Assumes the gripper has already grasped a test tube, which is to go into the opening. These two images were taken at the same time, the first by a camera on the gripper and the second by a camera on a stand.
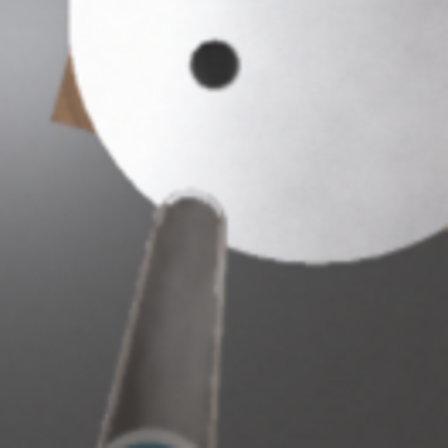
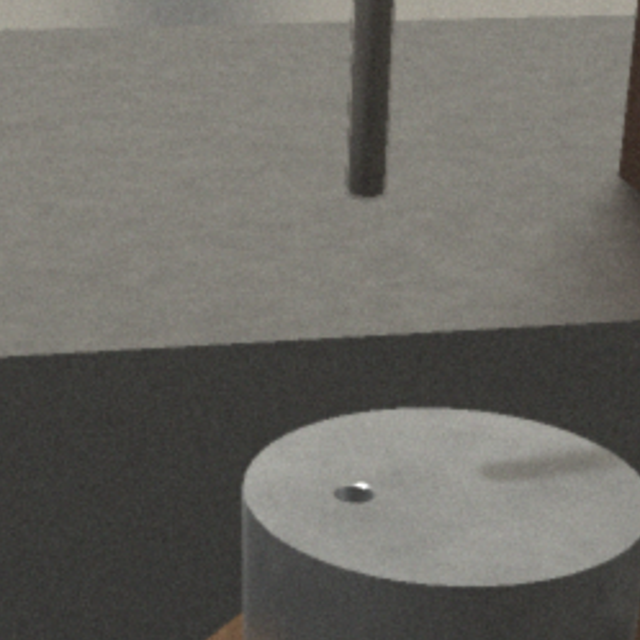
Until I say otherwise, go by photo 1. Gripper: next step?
It's lined up and straight, so slide it straight in.
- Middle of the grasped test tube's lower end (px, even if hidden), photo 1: (190, 222)
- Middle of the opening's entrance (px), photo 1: (214, 65)
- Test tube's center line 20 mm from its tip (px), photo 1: (179, 296)
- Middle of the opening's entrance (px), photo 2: (354, 492)
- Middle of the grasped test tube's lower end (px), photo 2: (366, 195)
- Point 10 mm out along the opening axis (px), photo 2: (355, 458)
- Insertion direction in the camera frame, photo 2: [-0.01, 0.88, 0.47]
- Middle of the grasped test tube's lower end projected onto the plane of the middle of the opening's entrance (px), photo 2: (354, 492)
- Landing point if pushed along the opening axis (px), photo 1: (213, 65)
